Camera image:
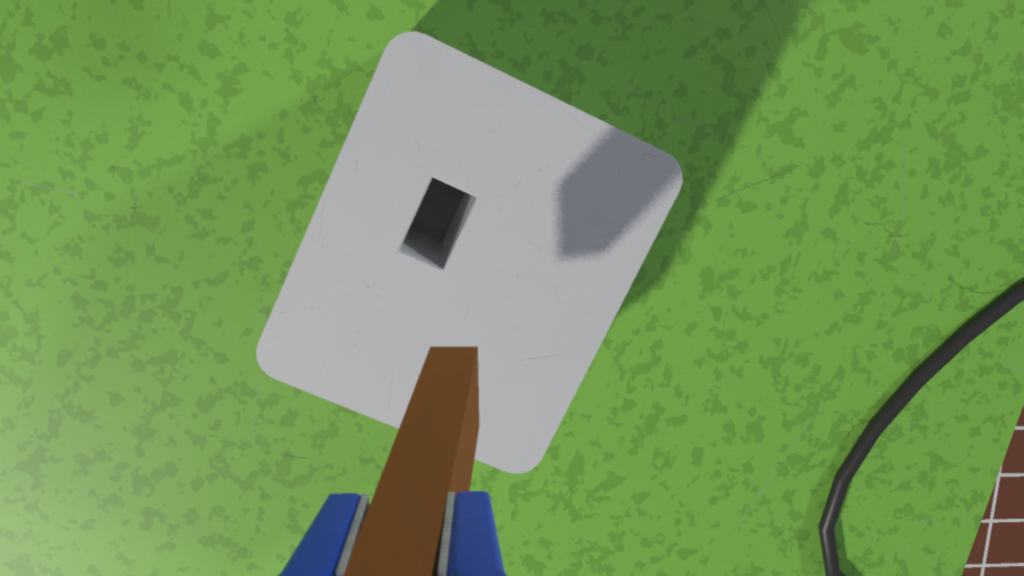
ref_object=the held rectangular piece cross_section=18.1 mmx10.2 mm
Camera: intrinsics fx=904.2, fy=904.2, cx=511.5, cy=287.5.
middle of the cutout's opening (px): [438, 224]
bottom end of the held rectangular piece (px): [455, 386]
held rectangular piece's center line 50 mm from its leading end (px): [429, 490]
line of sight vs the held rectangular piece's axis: 20°
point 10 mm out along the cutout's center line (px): [438, 231]
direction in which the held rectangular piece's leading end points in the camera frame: [0.02, -0.23, 0.97]
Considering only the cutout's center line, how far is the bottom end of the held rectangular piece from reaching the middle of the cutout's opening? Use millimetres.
Hard to tell when looking along the axis: probably 31 to 54 mm. A side view would help.
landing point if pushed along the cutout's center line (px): [451, 337]
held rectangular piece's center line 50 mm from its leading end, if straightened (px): [462, 496]
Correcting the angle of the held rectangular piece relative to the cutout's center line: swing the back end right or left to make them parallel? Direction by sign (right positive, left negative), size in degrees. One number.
6
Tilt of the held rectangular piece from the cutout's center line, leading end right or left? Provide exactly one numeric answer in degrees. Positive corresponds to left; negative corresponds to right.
-6
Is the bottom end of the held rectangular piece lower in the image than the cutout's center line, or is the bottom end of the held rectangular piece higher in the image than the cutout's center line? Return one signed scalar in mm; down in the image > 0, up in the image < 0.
29
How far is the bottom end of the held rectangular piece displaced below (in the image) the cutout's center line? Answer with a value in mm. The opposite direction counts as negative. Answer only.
29
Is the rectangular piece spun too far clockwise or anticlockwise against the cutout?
anticlockwise
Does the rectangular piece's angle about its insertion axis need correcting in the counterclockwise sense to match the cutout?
No.
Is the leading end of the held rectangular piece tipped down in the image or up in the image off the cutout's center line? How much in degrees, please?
down, 1°
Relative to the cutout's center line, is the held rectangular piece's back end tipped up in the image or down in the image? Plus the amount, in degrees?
up, 1°
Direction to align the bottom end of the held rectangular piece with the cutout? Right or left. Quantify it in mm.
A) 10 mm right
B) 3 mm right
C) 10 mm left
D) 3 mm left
D
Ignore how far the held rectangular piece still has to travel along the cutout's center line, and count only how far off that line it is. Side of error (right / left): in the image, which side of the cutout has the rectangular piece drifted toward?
Right
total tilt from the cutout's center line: 6°
